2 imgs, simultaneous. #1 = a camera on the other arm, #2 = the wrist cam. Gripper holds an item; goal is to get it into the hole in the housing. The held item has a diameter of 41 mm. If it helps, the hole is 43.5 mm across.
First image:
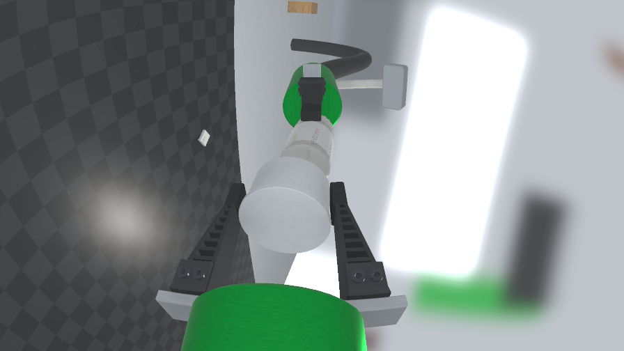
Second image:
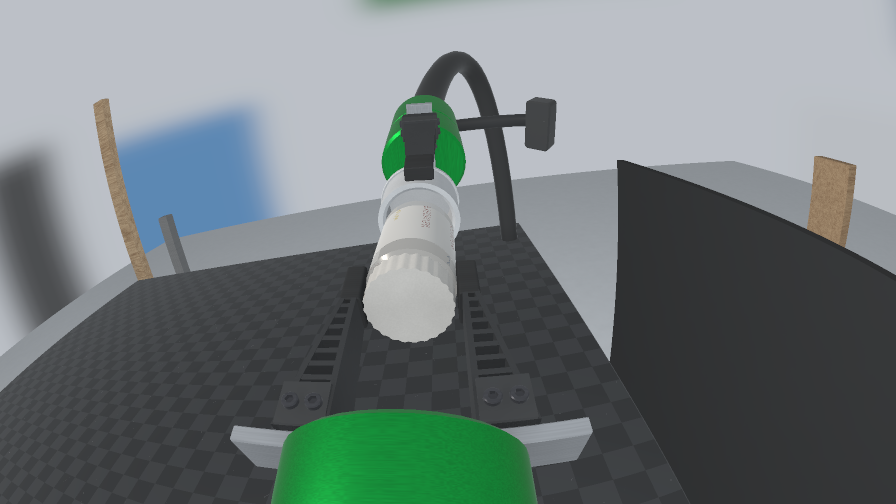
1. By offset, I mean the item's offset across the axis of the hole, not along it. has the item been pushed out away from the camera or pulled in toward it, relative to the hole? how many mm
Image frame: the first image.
pulled in toward the camera, 1.8 mm

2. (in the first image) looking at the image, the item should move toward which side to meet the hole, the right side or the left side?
the left side

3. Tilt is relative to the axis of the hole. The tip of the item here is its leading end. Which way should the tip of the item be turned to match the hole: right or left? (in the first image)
Right

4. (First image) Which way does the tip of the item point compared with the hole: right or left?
Left

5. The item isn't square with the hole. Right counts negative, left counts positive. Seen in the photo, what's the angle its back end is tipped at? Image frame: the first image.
-3°
